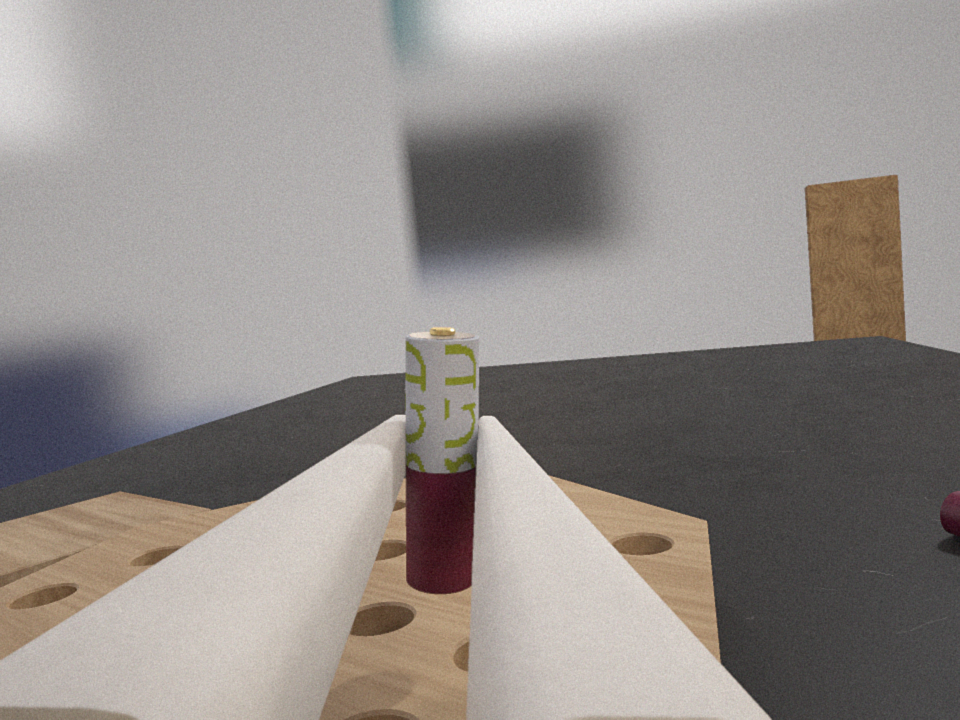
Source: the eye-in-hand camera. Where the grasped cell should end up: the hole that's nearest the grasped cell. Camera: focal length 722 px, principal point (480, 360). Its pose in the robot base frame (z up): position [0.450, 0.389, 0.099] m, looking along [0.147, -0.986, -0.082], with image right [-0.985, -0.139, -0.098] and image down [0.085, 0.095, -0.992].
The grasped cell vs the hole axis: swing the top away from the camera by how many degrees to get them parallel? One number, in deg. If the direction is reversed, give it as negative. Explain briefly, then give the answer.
If it were straight, the grasped cell would be seen about 69° from end-on
It's seen about 65° from end-on
Its top leans 69 - 65 = 4° closer to the camera, so its lower end points farther from the camera
Answer: 4
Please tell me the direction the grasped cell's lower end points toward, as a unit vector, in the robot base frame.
[0.12, -0.04, -0.99]
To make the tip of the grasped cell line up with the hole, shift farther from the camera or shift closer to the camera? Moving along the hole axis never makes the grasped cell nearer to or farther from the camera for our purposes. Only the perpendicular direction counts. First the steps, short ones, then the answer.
Lower end at (441, 579), hole at (493, 650)
Gap along the axis ≈ 14.4 mm
Pushed straight in, it lands at (448, 647)
Its miss has a component of 8.8 px farther from the camera
Scale that way ≈ 2.35 px/mm
Offset = 8.8 / 2.35 = 3.7 mm
Answer: closer
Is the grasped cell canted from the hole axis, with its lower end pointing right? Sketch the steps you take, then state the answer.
Lower end at (441, 579)
50 mm back along its center line: (442, 335)
If it were straight, that would be at (415, 335)
The difference has a component of 27.2 px right
At about 5.12 px/mm, that's 27.2 / 5.12 = 5.3 mm
Its top leans asin(5.3 / 50) = 6° that way, so its lower end points left
Answer: no
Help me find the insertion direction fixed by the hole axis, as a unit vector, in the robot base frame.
[0.00, 0.00, -1.00]
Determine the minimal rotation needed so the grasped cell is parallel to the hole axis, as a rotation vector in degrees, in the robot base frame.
[2, 7, 0]
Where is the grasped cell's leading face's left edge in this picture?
(405, 580)
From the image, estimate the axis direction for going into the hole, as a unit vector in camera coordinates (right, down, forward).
[0.10, 0.99, 0.08]
